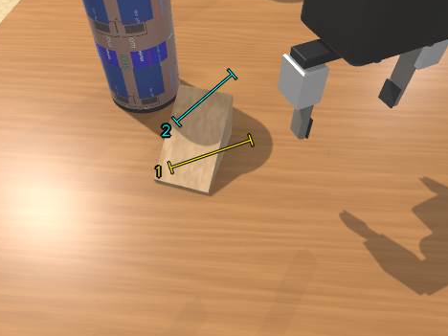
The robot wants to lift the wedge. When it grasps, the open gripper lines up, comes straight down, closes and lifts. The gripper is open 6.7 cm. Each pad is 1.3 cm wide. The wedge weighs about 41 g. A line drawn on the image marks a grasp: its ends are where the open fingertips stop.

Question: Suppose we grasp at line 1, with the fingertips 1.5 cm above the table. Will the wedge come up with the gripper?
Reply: No
